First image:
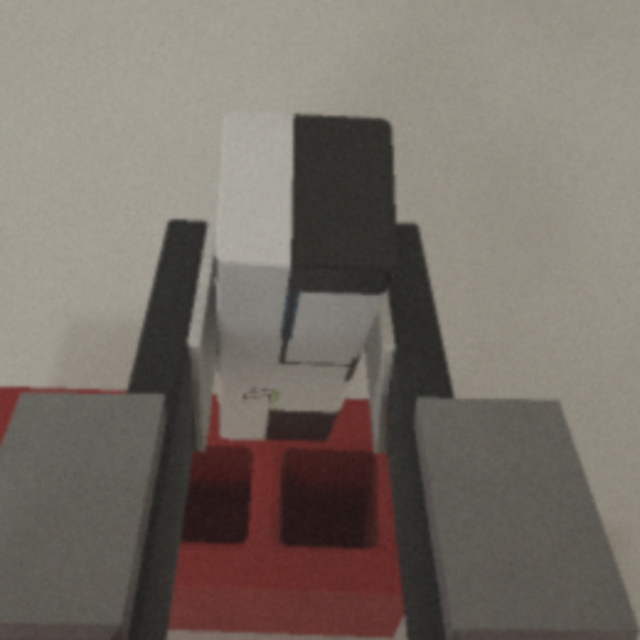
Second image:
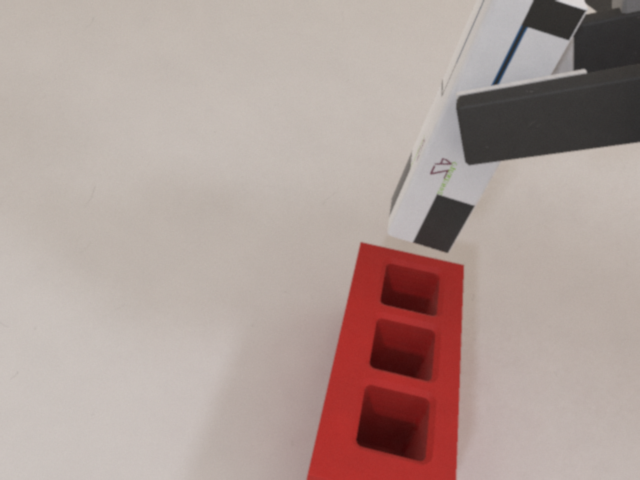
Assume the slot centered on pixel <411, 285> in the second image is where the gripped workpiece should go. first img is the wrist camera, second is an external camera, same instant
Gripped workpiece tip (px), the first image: [275, 386]
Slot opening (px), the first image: [329, 494]
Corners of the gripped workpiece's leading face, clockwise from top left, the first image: [224, 332], [329, 336], [329, 442], [218, 438]
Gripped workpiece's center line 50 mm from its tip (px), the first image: [290, 296]
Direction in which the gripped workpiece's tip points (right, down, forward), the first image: [-0.07, 0.48, 0.87]
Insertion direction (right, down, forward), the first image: [-0.01, 0.59, 0.80]
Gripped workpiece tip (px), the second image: [419, 224]
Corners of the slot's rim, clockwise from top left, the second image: [387, 259], [441, 271], [437, 314], [380, 301]
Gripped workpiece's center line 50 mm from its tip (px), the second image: [478, 105]
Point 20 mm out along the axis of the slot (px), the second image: [422, 255]
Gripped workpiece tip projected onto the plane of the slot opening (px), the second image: [393, 305]
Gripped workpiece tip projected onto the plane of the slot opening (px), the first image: [277, 467]
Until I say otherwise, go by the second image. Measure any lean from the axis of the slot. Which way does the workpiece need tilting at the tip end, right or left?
Right
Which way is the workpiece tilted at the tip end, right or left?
Left
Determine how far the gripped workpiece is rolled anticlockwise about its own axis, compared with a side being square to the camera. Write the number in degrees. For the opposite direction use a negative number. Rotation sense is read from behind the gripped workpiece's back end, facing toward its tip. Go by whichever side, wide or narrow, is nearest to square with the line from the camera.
14
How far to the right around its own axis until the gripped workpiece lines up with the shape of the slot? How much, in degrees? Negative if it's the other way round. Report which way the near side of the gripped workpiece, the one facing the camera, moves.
-1
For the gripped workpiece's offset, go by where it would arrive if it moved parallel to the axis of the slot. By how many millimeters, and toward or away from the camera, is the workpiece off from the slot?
14.3 mm toward the camera.
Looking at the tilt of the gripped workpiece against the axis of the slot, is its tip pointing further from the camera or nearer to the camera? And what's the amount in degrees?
Nearer, 5°
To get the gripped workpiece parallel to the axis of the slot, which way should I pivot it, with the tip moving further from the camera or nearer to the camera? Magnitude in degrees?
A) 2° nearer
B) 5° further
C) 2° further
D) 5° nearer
B
